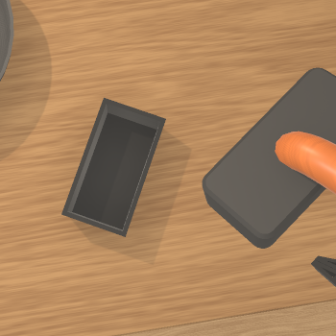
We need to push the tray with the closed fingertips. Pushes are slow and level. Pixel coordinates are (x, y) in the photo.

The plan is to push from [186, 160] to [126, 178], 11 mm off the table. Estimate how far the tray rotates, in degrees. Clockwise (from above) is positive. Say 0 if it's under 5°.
16
